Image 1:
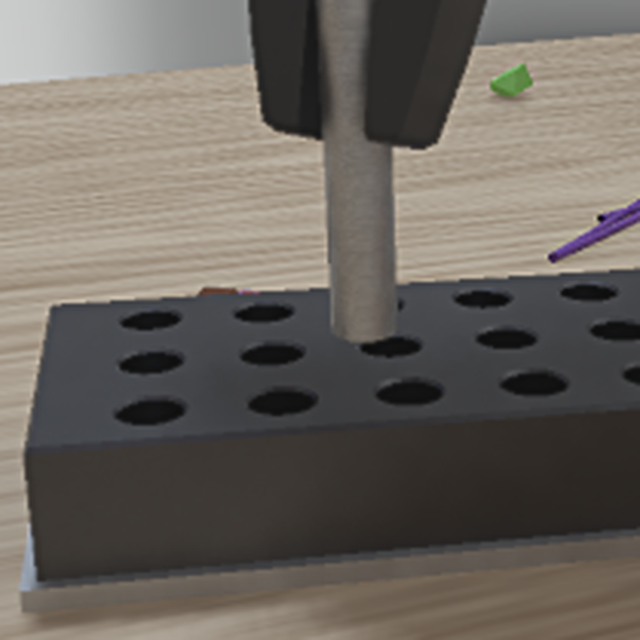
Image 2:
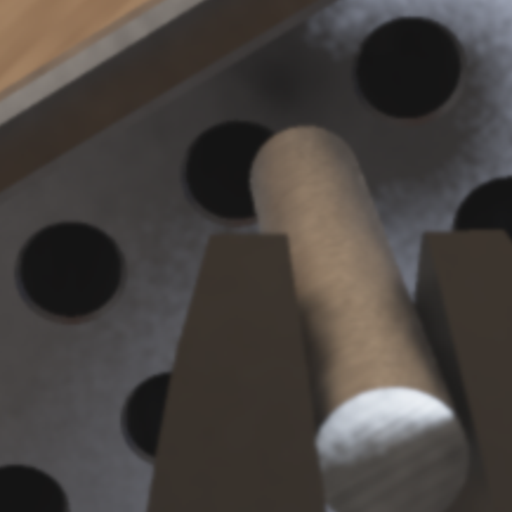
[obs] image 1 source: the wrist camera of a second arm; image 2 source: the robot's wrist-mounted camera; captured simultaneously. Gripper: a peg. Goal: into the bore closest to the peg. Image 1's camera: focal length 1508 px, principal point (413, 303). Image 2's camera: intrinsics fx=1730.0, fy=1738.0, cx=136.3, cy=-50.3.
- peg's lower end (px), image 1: (364, 328)
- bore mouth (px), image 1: (409, 391)
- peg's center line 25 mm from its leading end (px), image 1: (359, 181)
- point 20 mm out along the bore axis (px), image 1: (408, 277)
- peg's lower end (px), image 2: (305, 178)
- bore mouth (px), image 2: (237, 174)
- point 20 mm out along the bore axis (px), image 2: (252, 256)
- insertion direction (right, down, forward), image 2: [-0.01, -0.27, 0.96]
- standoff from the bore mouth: 12 mm
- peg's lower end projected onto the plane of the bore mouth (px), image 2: (292, 133)
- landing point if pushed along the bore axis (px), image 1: (366, 396)
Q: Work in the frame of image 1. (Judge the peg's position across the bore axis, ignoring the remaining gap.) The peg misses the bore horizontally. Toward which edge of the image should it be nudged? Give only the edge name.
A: right
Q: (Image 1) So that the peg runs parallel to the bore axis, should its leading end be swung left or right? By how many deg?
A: 1° left
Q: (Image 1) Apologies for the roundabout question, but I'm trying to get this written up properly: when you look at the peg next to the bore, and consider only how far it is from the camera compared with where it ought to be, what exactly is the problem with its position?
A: It's too close to the camera
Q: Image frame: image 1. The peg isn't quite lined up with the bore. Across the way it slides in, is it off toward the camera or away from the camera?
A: toward
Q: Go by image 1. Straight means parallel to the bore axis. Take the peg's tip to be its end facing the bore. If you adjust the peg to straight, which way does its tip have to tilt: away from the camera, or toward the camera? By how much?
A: Toward the camera, 2 degrees
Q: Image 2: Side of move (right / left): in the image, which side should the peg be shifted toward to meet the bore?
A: Left
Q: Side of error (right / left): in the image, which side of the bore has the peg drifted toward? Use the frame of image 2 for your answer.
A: Right
